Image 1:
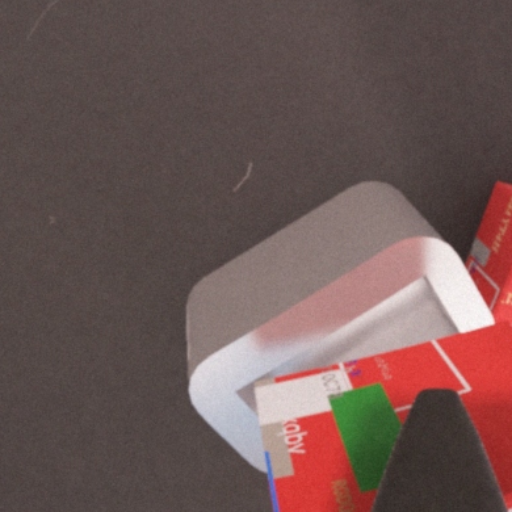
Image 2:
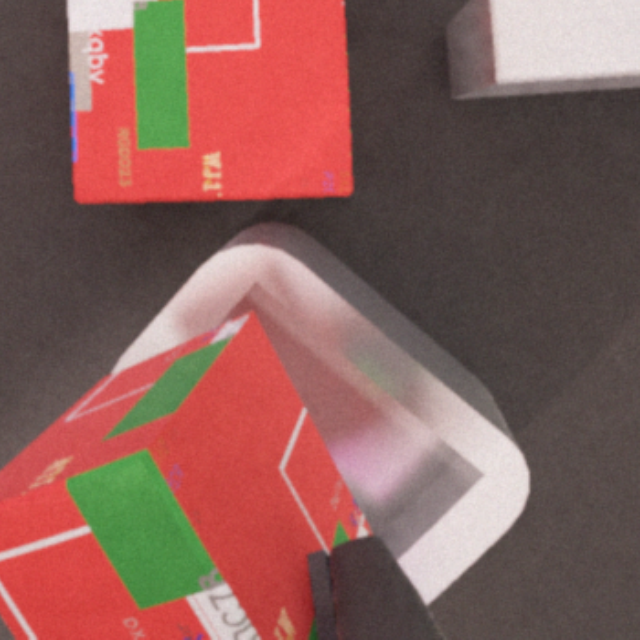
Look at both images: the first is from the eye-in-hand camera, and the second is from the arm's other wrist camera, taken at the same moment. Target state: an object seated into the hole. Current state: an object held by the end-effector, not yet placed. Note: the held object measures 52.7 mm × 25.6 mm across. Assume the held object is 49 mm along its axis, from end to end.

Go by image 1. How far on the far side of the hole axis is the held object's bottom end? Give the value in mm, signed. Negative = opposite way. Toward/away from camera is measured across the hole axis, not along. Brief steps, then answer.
Image 1: leading end at [393, 402], hole at [356, 371]
Image 2: leading end at [260, 493], hole at [322, 436]
Let g be the gap along the axis, d the offset away from image 1's camera, and s the offset to the right in image 1
s ≈ 4.4 mm
In image 1 it looks 9.0 mm out along the axis: 0.62 g + 0.79 d - 0.02 s = 9.0
In image 2 it looks 9.6 mm out along the axis: 0.33 g - 0.65 d - 0.68 s = 9.6
Solving: g = 23.9 mm, d = -7.2 mm
So: -7.2
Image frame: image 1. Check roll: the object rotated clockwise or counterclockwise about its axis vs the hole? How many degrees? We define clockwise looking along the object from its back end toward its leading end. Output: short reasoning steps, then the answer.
Across its leading end, its midline runs from [272, 430] to [506, 369]
Matched to the hole, that would run from [291, 463] to [494, 334]
So it's rolled about 22° clockwise
So: Clockwise, 22 deg
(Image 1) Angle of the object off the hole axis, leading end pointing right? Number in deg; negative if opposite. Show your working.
Leading end at [393, 402]
10 mm back along its center line: [406, 428]
If it were straight, that would be at [408, 432]
The difference has a component of 0.0 px right
At about 5.11 px/mm, that's 0.0 / 5.11 = 0.0 mm
Its back end leans asin(0.0 / 10) = 0° that way
So: 0
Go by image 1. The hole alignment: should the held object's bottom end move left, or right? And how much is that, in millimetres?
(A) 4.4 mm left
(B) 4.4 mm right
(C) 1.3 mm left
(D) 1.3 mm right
A
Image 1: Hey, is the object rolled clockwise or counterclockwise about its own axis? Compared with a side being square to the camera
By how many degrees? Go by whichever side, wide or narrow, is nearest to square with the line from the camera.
Clockwise, 14 deg
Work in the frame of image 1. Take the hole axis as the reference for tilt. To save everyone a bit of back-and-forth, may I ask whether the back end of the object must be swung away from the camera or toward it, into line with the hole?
Away
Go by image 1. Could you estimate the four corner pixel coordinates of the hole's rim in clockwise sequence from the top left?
[234, 391], [425, 274], [470, 347], [295, 454]
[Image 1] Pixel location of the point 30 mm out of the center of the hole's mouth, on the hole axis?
[393, 451]
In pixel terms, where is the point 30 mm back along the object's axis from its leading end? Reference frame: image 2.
[211, 602]
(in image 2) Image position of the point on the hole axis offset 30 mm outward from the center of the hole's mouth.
[314, 505]
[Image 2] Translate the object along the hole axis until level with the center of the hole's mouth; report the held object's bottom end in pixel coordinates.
[274, 441]
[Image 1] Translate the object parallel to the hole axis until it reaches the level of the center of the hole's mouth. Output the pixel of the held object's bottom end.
[363, 342]
